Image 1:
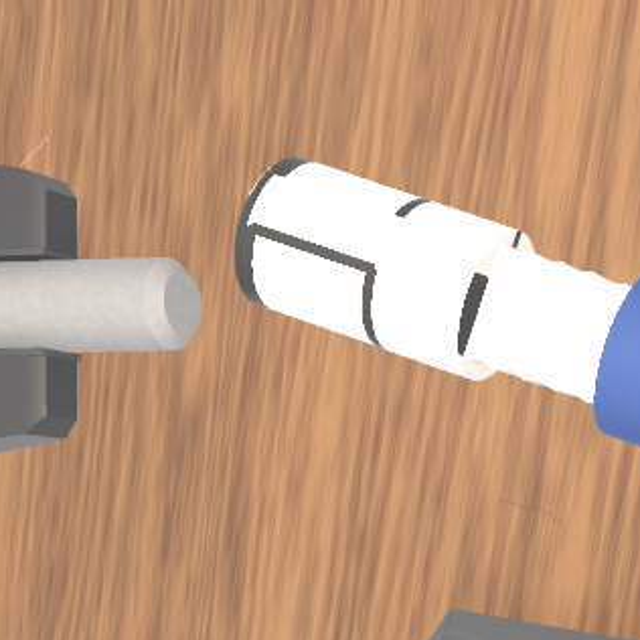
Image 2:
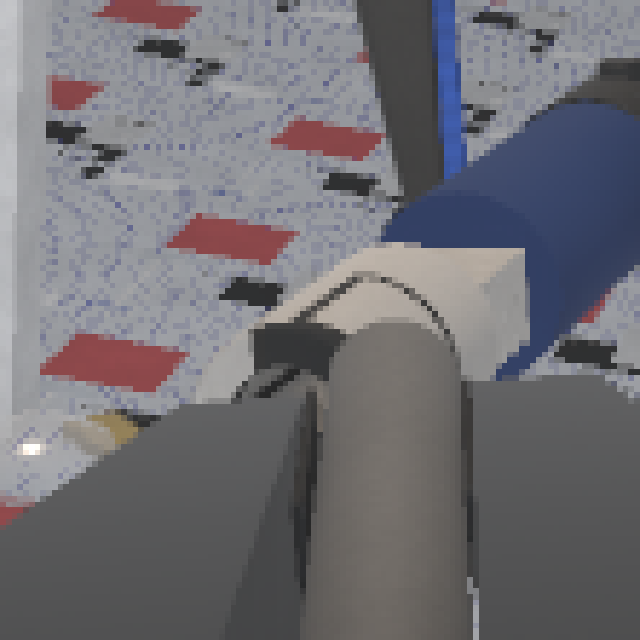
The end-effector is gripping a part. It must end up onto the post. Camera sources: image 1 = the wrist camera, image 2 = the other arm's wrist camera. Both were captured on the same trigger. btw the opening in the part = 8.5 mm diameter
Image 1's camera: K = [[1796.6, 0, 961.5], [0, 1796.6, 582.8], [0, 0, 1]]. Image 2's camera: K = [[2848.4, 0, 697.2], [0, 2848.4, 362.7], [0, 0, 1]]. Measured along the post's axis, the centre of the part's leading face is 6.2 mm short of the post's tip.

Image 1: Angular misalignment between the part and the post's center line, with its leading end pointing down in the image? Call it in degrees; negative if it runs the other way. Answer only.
-18.9
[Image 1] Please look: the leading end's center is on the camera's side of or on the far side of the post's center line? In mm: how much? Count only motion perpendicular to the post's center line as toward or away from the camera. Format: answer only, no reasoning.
Far side, 6.0 mm
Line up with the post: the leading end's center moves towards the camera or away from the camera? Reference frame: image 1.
Towards
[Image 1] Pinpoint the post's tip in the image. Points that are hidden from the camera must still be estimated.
[183, 303]
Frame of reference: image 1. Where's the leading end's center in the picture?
[278, 231]
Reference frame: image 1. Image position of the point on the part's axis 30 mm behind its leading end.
[586, 336]
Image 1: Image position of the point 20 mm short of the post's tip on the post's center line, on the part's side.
[400, 298]
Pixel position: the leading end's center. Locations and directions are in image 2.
[290, 431]
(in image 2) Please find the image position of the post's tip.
[395, 378]
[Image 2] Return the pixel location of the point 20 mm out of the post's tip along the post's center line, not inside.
[398, 291]
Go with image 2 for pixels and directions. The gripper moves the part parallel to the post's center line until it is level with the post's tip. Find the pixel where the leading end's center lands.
[285, 463]
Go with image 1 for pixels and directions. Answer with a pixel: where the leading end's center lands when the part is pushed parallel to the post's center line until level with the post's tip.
[214, 233]
